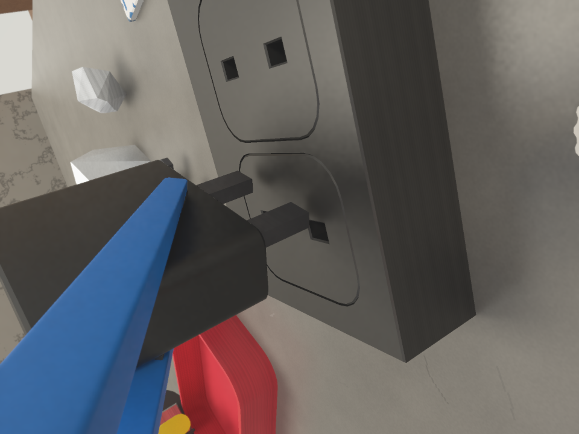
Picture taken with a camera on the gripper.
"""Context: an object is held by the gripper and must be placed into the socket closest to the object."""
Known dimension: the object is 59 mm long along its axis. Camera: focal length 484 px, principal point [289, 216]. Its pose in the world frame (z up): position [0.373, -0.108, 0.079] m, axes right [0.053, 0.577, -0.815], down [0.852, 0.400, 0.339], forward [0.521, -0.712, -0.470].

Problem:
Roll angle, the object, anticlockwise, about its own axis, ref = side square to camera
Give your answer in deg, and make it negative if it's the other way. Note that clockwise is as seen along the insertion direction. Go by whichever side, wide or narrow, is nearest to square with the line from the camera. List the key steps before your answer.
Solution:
Across its tip, its midline runs from [272, 189] to [272, 203]
Square to the camera, that would run from [269, 188] to [275, 204]
So it's rolled about 34° clockwise
Answer: -34
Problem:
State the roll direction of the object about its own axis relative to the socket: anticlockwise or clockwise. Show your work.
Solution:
Across its tip, its midline runs from [272, 189] to [272, 203]
Matched to the socket, that would run from [270, 188] to [274, 204]
So it's rolled about 19° clockwise
Answer: clockwise
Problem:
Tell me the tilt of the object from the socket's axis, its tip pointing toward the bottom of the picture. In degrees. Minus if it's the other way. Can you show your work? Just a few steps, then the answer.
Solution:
Tip at [272, 196]
50 mm back along its center line: [60, 281]
If it were straight, that would be at [57, 278]
The difference has a component of 4.1 px toward the bottom of the picture
At about 5.24 px/mm, that's 4.1 / 5.24 = 0.8 mm
Its rear end leans asin(0.8 / 50) = 1° that way, so its tip points toward the top of the picture
Answer: -1
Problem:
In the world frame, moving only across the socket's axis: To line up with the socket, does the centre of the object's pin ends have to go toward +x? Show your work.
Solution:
Move toward the bottom of the picture ≈ 8.4 mm, along [0.82, 0.57, 0.00]
Move away from the viewer ≈ 1.3 mm, along [0.57, -0.82, 0.00]
x: 8.4 × 0.82 + 1.3 × 0.57 = 7.6 mm
Answer: yes
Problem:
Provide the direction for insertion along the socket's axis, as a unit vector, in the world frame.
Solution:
[0.00, 0.00, -1.00]
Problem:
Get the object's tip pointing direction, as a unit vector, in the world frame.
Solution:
[0.02, -0.06, -1.00]
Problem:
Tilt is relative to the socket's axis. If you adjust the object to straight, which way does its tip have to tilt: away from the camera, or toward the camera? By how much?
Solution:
Toward the camera, 4 degrees
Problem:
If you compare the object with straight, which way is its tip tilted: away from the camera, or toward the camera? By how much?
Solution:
Away from the camera, 4 degrees
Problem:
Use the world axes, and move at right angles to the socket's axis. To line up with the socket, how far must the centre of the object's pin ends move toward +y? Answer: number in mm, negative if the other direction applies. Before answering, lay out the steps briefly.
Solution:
Move toward the bottom of the picture ≈ 8.4 mm, along [0.82, 0.57, 0.00]
Move away from the viewer ≈ 1.3 mm, along [0.57, -0.82, 0.00]
y: 8.4 × 0.57 + 1.3 × -0.82 = 3.7 mm
Answer: 3.7
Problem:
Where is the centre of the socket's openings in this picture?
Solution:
[291, 225]
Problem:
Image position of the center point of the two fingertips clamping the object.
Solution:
[176, 235]
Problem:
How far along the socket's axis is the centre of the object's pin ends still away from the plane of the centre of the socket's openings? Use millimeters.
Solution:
2.5 mm
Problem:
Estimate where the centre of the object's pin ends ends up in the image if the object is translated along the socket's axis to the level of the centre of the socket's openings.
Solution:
[281, 193]
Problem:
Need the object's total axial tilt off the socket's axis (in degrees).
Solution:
4°
